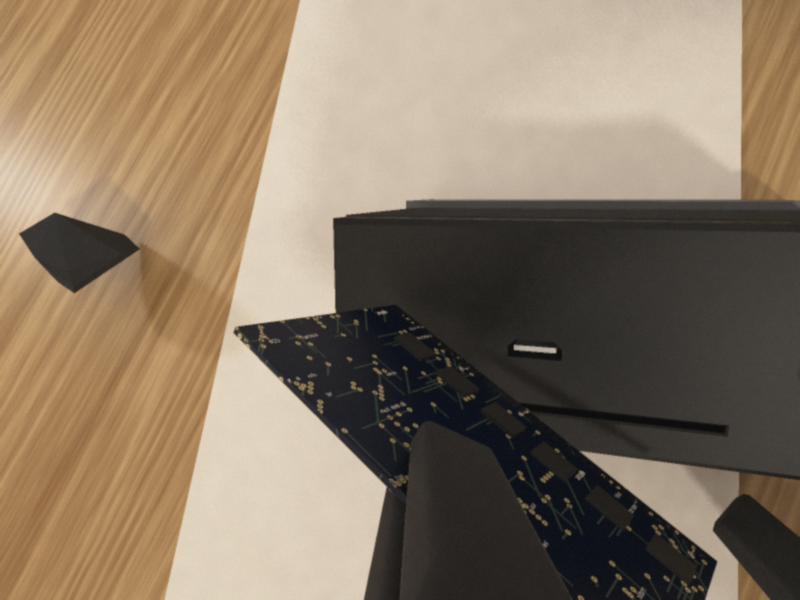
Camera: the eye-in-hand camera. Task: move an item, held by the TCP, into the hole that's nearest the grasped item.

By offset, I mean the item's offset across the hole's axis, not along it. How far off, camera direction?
5.8 mm too close to the camera.
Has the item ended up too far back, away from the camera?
No
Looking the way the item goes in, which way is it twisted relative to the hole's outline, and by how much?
Clockwise, 29°
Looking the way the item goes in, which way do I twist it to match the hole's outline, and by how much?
Counterclockwise, 29°
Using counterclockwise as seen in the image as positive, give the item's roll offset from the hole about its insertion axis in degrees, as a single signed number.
-29
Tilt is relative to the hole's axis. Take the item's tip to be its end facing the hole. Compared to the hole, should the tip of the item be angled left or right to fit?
Left.
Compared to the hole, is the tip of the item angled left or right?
Right.
